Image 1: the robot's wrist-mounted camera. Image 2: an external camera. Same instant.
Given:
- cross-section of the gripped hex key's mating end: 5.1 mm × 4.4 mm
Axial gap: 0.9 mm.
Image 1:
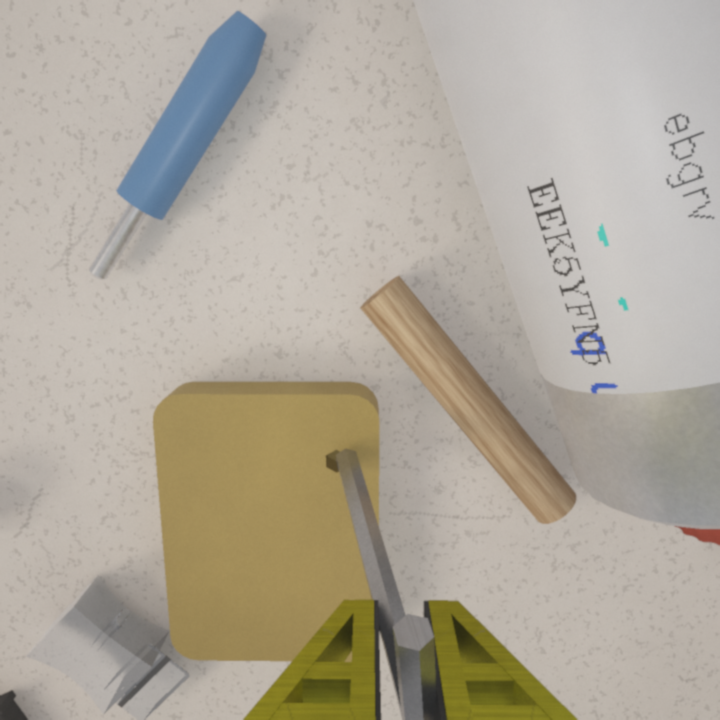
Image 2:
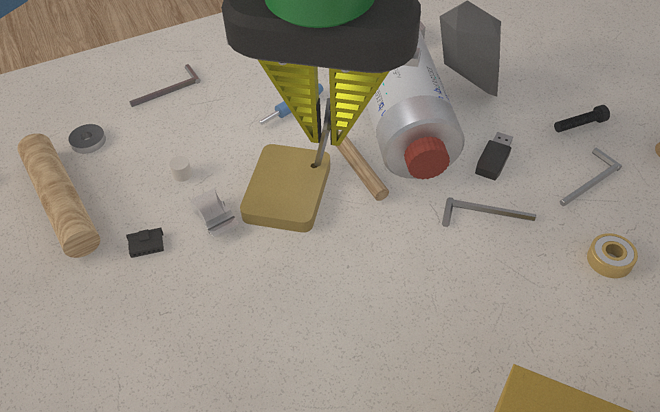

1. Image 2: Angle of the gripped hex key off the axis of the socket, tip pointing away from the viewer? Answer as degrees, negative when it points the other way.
+21
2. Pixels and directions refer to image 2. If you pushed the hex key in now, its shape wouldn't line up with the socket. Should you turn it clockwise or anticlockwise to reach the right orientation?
Turn it clockwise.
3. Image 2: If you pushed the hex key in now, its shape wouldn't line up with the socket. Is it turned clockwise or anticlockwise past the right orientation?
It's turned anticlockwise past it.
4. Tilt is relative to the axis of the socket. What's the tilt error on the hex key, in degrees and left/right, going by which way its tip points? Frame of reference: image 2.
7° left
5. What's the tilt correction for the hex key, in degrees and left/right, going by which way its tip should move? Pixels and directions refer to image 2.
7° right
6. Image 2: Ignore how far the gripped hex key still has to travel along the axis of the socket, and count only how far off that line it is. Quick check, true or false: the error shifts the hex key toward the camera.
False
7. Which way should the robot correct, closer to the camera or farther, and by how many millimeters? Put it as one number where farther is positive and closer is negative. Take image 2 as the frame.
-0.8 mm
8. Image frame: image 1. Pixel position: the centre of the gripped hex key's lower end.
(346, 456)
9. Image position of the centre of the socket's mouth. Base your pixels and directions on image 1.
(336, 461)
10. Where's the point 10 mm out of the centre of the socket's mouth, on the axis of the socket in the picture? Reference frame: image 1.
(333, 480)
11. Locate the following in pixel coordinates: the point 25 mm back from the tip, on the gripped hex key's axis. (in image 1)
(371, 545)
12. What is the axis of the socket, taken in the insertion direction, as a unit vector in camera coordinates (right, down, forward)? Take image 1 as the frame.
[0.02, -0.22, 0.97]
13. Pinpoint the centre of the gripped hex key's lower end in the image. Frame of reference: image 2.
(317, 163)
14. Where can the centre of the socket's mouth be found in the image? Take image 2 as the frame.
(314, 165)
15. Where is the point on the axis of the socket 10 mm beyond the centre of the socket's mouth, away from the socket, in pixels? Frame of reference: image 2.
(313, 155)
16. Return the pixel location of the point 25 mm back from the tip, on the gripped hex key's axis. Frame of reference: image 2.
(321, 148)
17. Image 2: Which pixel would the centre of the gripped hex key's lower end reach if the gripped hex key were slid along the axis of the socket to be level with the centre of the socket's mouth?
(317, 164)
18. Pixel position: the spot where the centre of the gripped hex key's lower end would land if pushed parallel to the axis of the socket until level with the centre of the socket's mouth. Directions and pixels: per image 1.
(346, 455)
